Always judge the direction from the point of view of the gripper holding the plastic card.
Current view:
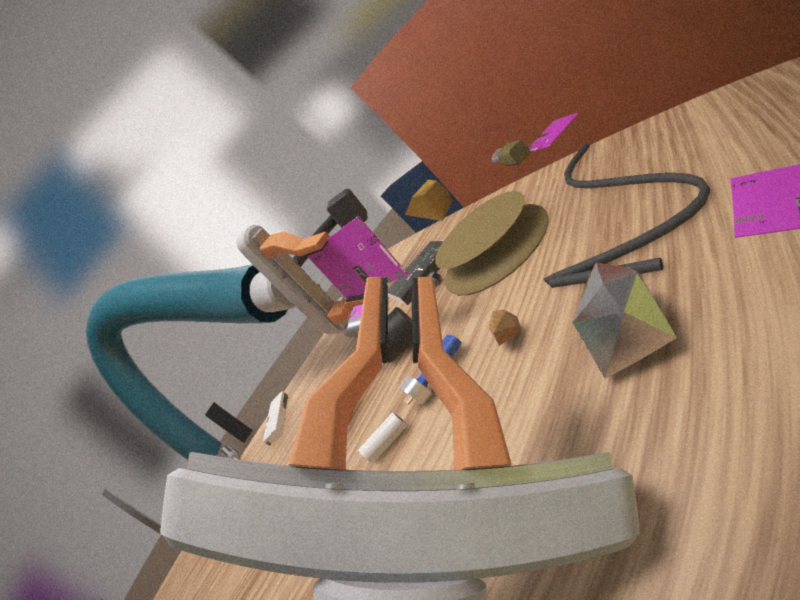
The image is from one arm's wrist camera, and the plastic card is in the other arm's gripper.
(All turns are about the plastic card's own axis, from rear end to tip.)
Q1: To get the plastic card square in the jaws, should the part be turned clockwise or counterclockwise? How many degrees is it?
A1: 7° clockwise
